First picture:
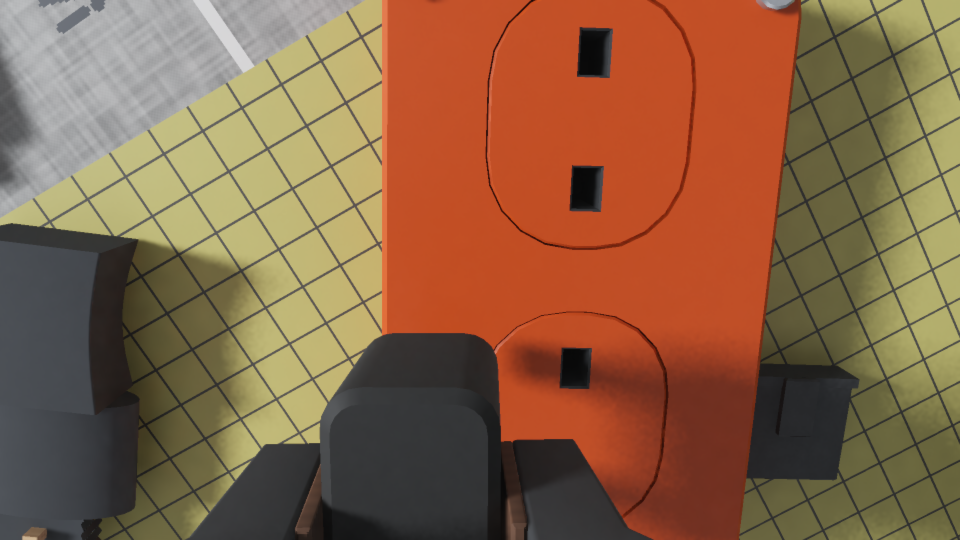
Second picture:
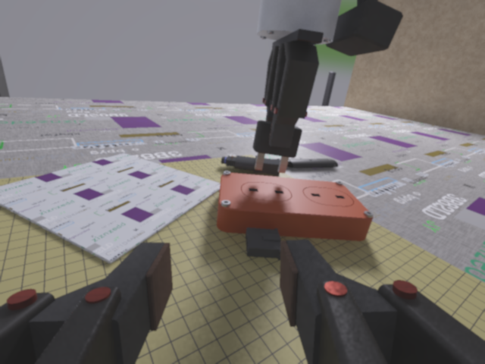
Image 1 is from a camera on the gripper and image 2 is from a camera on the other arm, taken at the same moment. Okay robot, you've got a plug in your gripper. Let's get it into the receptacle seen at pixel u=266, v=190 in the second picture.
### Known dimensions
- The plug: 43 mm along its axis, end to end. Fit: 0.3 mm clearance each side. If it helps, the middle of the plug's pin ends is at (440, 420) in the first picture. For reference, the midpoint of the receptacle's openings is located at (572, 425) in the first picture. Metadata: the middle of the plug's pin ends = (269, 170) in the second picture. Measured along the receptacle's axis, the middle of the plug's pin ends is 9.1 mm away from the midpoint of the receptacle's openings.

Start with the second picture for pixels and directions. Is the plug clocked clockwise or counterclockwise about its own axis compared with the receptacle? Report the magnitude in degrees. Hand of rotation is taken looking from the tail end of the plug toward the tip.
counterclockwise, 2°
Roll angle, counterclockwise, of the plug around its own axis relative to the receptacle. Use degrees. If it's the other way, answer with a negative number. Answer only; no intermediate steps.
2
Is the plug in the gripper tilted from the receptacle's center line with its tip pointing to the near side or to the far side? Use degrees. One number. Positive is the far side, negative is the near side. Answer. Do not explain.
-4
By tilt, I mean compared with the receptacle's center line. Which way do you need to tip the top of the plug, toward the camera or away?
toward
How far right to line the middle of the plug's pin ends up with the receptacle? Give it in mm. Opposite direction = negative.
-0.2
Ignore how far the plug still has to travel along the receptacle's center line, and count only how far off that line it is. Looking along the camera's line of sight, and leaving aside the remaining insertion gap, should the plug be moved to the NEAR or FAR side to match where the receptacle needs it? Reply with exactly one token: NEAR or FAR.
NEAR
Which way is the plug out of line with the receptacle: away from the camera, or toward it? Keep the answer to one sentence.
It is out of line away from the camera.
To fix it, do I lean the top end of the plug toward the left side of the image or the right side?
Left side
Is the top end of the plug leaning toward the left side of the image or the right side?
Right side
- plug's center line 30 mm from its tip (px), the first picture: (422, 509)
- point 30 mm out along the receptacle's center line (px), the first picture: (609, 519)
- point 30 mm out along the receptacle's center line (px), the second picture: (271, 157)
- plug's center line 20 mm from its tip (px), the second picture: (274, 149)
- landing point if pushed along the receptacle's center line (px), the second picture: (268, 180)
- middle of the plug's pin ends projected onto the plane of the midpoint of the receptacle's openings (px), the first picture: (441, 398)
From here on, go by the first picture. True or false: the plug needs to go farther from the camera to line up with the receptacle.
True
